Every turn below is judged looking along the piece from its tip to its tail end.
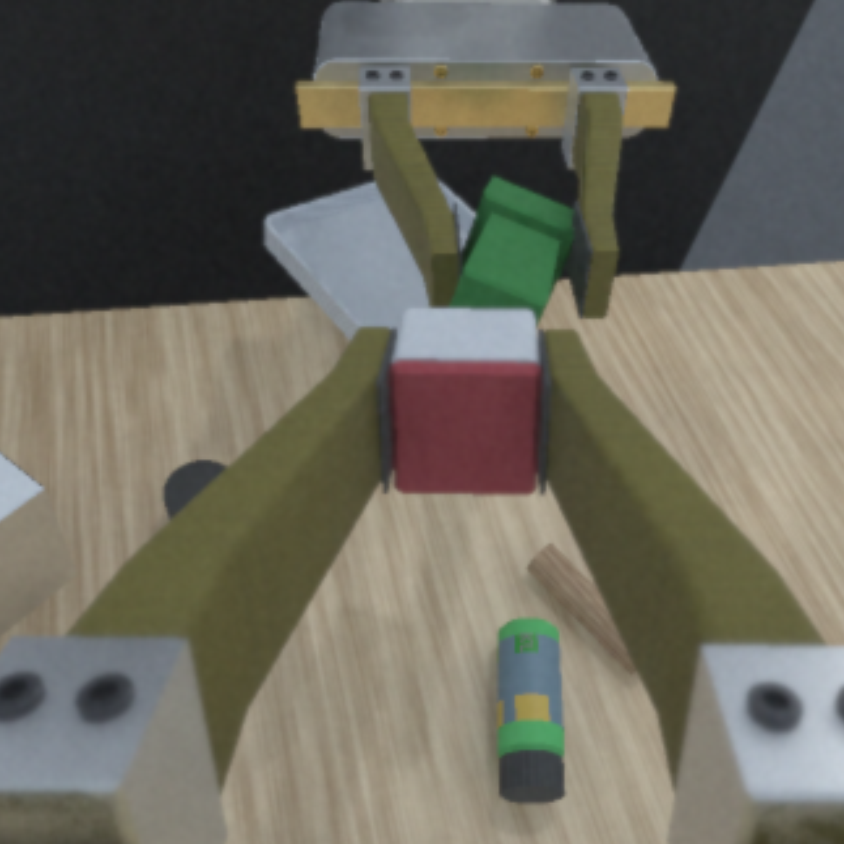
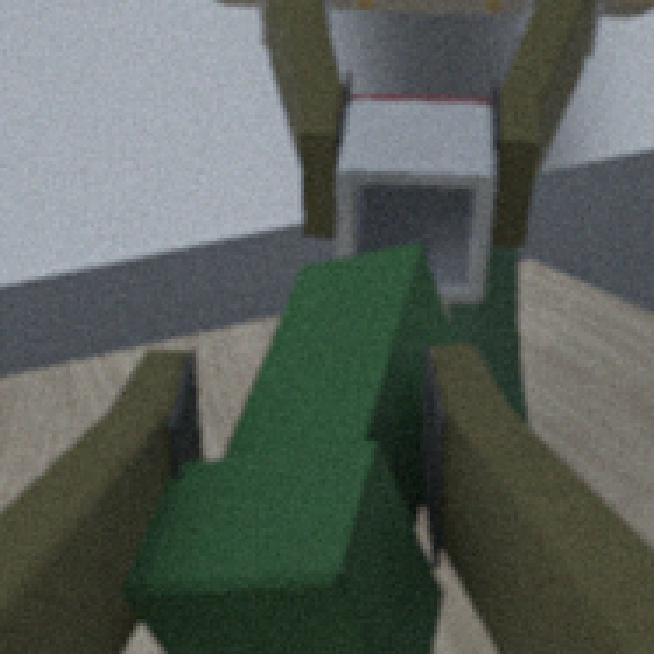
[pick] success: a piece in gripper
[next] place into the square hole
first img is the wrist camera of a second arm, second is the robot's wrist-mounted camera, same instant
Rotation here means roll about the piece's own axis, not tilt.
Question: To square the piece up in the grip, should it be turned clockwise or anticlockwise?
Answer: Anticlockwise

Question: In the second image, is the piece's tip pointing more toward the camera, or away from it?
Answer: Away

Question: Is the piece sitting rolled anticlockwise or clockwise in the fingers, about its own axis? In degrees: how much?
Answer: 20.0° clockwise
